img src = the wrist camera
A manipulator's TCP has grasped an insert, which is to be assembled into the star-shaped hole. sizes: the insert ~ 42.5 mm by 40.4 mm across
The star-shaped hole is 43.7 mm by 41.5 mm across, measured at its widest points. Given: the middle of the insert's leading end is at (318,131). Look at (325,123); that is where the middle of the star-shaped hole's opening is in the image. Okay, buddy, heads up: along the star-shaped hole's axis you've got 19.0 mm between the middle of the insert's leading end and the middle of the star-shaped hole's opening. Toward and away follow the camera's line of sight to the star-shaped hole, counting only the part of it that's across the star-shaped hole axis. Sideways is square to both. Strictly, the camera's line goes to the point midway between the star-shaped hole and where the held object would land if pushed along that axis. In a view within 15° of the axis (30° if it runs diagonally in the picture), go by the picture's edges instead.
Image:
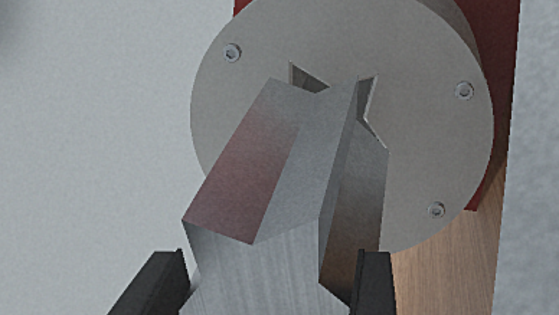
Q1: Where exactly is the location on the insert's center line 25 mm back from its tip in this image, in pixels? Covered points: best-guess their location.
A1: (304,169)

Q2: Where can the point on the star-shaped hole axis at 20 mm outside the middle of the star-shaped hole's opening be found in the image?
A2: (316,149)

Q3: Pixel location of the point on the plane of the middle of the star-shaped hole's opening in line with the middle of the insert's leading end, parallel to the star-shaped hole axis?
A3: (326,108)

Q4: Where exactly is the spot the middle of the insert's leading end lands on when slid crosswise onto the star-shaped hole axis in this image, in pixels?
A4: (317,148)

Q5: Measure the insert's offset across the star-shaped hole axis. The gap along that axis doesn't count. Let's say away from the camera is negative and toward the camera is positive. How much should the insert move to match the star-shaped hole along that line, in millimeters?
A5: -5.4 mm

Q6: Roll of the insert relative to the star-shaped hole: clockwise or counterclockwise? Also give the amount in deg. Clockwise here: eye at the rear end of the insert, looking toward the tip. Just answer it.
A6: 11.3° counterclockwise

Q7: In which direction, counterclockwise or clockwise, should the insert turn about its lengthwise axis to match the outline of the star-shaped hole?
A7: clockwise
